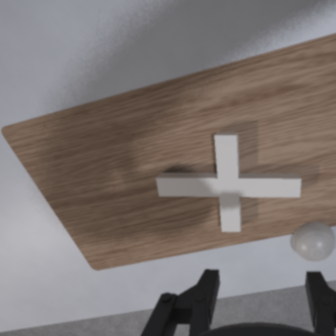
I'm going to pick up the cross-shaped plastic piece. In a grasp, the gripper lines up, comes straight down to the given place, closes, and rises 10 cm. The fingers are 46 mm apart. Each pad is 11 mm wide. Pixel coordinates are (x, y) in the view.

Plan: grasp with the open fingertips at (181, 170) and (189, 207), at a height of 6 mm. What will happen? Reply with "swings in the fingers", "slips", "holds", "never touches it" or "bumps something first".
holds
